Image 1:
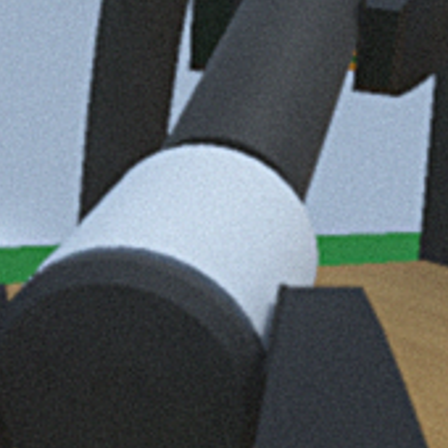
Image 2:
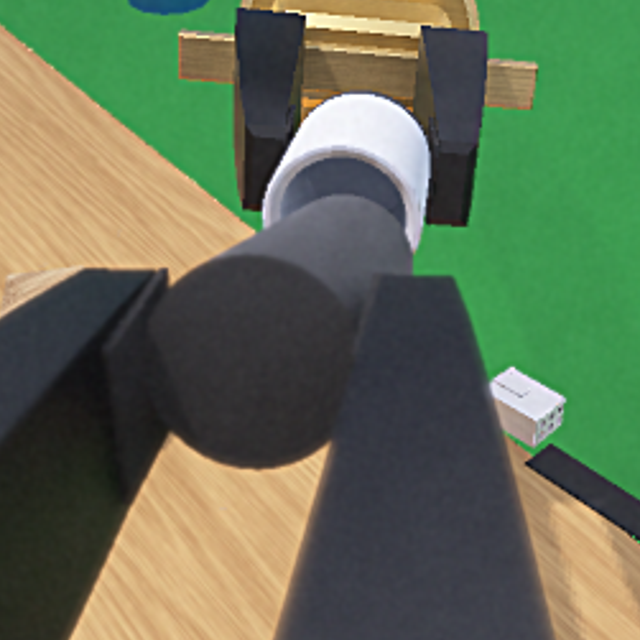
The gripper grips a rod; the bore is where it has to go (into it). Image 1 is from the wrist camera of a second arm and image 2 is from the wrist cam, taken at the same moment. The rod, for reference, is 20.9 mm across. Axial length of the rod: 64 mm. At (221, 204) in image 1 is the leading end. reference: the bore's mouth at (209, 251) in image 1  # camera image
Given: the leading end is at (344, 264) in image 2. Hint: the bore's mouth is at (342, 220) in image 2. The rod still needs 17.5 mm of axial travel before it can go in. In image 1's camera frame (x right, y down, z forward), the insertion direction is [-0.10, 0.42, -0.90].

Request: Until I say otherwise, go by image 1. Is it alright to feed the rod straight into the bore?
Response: Not yet. Swing the rod's tail end 3° left and 14° down in the image, pivoting on its leading end. Move the rod 2.3 mm right. Then push it straight in.
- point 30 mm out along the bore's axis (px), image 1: (255, 175)
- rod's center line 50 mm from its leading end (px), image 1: (291, 43)
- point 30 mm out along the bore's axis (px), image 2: (318, 294)
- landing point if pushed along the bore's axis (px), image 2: (356, 223)
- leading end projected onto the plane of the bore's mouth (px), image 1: (190, 252)
